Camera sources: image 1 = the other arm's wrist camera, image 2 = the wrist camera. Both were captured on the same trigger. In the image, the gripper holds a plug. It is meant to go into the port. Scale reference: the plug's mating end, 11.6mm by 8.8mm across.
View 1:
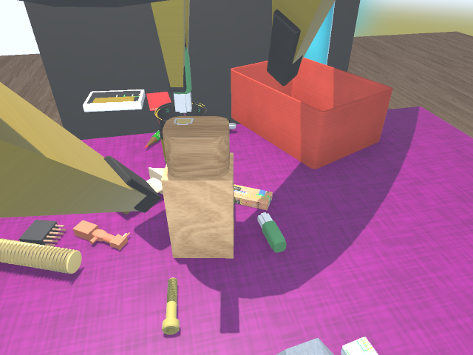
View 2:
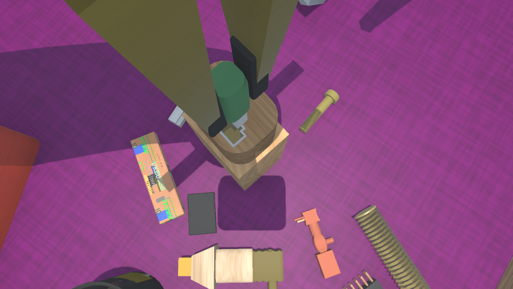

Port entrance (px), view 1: [183, 120]
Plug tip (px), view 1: [183, 110]
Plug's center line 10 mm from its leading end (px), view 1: [182, 97]
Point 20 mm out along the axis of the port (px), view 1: [181, 96]
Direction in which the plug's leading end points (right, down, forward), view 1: [-0.01, 0.83, 0.56]
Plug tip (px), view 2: [234, 116]
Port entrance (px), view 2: [231, 131]
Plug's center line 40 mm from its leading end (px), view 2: [226, 83]
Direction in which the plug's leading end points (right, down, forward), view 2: [0.01, 0.21, 0.98]
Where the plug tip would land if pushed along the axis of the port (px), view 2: [236, 122]
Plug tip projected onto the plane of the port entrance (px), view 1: [185, 123]
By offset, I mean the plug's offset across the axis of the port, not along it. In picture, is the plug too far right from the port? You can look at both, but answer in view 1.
Yes
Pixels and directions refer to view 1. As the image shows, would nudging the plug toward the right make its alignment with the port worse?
Yes
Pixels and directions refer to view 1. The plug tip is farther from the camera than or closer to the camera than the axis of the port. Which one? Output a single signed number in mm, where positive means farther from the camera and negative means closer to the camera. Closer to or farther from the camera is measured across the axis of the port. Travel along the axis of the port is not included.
-5.4
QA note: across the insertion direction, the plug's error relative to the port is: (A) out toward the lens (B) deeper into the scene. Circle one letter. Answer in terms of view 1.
A
